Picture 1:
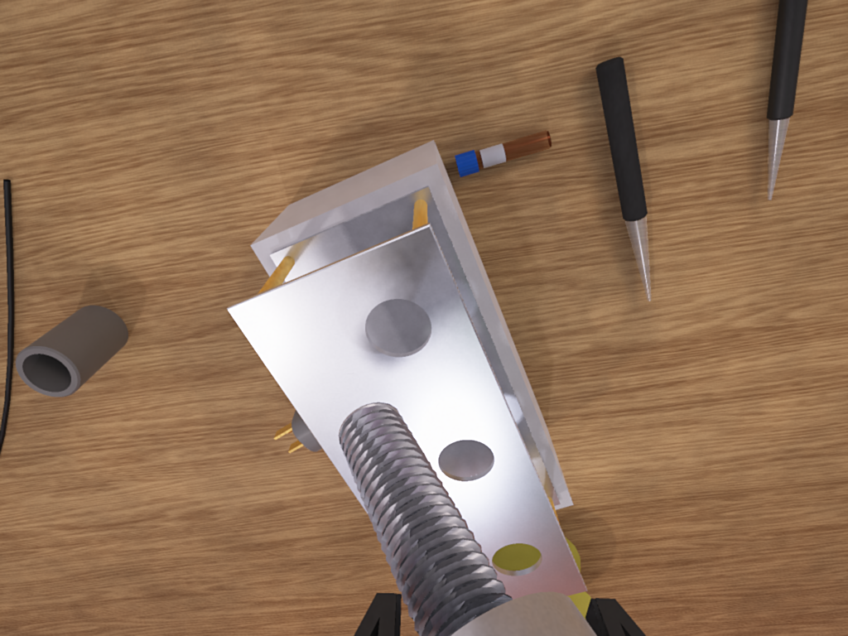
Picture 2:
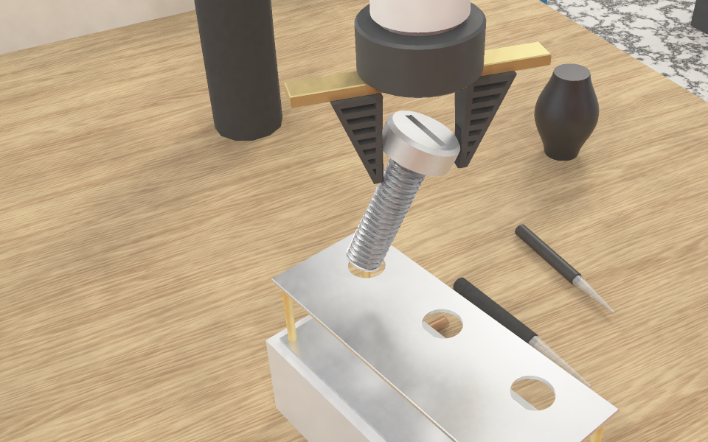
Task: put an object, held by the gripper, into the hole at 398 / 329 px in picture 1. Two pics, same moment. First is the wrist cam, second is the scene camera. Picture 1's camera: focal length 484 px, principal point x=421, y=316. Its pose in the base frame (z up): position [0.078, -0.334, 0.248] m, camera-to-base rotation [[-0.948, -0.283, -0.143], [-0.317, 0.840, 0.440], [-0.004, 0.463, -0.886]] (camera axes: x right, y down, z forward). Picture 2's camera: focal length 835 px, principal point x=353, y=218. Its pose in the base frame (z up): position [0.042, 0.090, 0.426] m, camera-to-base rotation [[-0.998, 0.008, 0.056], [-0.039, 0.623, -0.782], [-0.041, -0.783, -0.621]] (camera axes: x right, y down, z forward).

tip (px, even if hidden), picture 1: x=369, y=428
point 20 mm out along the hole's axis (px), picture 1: x=395, y=363
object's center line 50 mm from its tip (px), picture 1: x=444, y=576
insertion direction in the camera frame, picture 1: [0.00, -0.46, 0.89]
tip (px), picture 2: x=362, y=260
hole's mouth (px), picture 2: x=366, y=265
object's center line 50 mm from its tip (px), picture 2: x=399, y=184
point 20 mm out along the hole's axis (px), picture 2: x=365, y=238
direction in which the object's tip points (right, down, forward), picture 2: [-0.36, 0.78, 0.51]
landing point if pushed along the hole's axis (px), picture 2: x=364, y=292
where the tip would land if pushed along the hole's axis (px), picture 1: x=376, y=382

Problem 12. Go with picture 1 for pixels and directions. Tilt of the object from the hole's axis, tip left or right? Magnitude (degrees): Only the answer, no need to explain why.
left, 24.1°

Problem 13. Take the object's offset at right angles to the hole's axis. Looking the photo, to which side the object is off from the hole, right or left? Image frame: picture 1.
Left

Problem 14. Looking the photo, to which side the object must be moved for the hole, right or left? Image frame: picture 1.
Right

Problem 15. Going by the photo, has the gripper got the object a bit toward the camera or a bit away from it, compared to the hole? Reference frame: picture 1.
A bit away from the camera, 21.5 mm.

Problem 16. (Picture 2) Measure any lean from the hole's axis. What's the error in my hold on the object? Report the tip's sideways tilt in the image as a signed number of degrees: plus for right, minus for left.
-23.6°

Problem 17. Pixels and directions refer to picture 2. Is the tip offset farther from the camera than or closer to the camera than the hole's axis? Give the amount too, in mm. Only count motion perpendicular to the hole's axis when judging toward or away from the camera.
closer, 21.9 mm

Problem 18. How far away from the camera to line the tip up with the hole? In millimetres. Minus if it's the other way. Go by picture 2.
21.9
